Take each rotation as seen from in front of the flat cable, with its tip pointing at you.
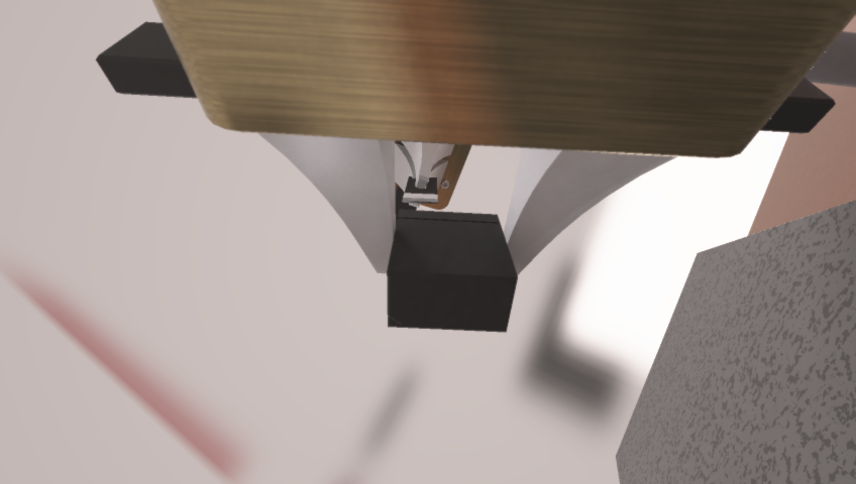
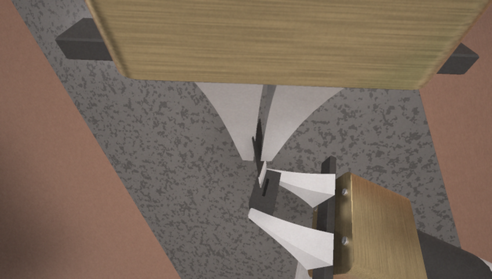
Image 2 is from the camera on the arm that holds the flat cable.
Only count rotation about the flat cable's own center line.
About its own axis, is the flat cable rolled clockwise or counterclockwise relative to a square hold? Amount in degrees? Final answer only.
counterclockwise, 16°
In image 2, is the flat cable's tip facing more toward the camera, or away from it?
away
